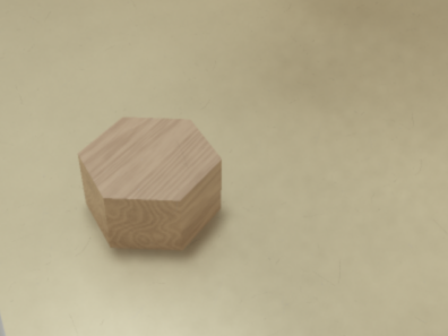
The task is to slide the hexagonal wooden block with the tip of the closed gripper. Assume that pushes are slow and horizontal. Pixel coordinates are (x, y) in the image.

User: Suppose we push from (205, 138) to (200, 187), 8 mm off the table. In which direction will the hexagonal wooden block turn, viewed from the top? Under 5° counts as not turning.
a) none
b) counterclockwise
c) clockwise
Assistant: c
